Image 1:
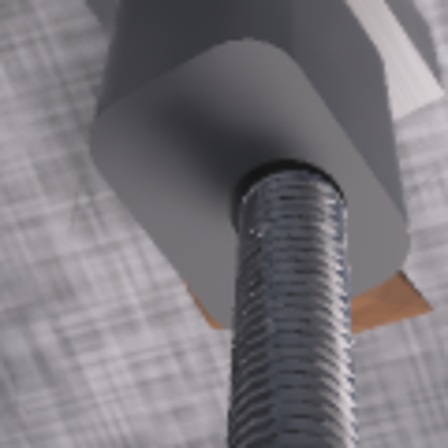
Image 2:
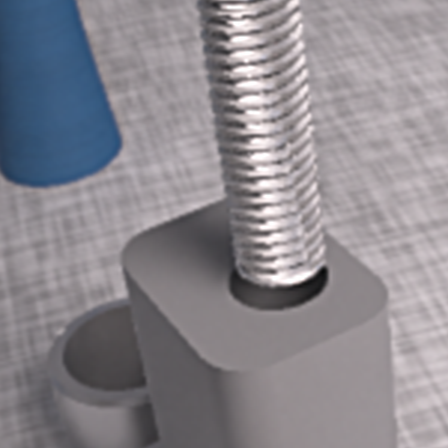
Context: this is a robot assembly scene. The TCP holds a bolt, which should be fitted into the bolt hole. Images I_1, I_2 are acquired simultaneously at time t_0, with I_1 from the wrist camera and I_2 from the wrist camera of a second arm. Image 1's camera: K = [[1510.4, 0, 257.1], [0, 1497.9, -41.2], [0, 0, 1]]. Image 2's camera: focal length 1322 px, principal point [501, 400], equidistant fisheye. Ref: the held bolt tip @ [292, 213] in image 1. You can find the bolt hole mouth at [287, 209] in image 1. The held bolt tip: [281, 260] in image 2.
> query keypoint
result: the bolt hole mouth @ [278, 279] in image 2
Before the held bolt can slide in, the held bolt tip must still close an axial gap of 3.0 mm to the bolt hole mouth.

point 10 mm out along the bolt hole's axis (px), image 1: [288, 247]
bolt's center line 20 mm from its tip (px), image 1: [292, 294]
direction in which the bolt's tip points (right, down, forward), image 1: [0.02, -0.40, 0.92]
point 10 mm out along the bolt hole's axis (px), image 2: [272, 231]
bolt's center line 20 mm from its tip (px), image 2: [267, 161]
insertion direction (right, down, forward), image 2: [0.00, 0.74, 0.67]
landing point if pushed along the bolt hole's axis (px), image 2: [282, 274]
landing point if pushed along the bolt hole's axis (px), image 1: [292, 202]
